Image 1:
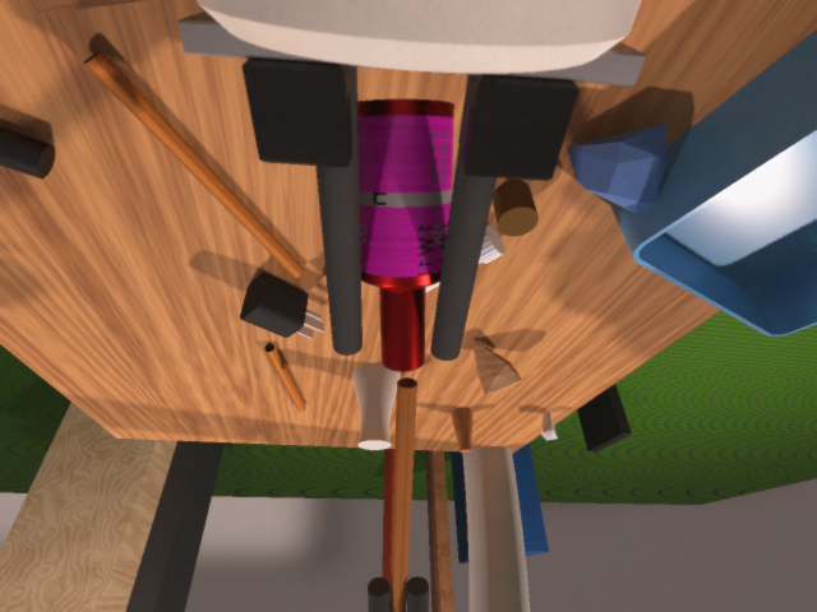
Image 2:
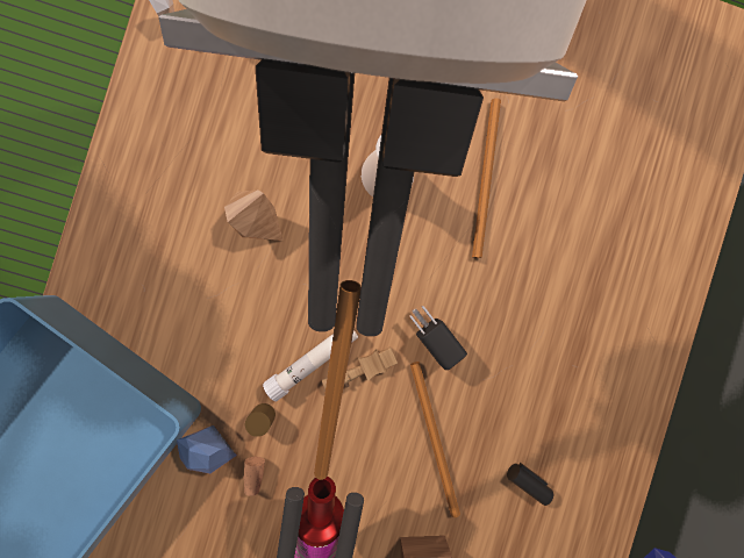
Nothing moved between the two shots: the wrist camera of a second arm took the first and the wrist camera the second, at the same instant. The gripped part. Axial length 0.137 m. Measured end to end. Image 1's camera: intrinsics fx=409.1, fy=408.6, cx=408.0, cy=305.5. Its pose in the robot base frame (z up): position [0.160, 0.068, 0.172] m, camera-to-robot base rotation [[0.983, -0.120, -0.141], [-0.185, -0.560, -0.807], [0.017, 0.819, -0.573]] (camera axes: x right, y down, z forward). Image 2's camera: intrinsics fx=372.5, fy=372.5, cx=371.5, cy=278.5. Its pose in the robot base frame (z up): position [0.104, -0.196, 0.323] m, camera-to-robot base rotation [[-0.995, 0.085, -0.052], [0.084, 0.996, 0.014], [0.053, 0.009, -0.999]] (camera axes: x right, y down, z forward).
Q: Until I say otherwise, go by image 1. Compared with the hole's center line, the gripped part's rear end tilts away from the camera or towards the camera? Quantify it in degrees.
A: 0 degrees
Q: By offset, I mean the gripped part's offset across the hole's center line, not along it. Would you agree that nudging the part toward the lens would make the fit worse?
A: No
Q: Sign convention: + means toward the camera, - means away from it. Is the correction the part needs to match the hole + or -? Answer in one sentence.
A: The correction is +.
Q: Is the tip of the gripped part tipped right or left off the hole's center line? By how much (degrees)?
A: 2 degrees right
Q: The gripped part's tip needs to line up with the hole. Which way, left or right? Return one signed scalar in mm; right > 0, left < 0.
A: -2
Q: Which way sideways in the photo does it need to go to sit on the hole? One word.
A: left
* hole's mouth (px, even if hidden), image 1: (403, 361)
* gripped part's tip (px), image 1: (407, 382)
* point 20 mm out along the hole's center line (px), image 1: (403, 405)
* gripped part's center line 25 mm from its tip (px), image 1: (405, 433)
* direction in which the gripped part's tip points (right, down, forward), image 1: [0.04, -0.93, -0.36]
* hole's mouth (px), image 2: (322, 488)
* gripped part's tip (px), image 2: (321, 472)
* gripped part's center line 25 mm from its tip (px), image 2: (324, 448)
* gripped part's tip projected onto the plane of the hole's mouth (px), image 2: (320, 482)
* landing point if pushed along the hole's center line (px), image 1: (407, 357)
